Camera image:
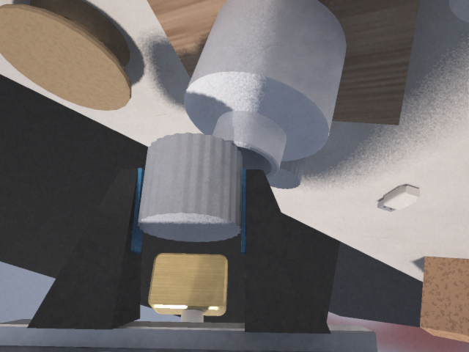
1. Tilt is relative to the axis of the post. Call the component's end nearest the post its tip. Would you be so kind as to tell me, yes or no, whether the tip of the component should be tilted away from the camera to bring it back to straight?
No
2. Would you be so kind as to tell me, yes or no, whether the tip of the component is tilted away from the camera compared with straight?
Yes
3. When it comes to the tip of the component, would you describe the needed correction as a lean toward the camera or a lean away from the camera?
Toward
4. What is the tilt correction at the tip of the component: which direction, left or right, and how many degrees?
Right, 14°
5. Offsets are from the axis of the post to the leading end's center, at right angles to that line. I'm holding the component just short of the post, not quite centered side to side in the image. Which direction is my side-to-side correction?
Rightward.
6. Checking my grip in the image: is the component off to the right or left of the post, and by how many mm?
Left, 16 mm
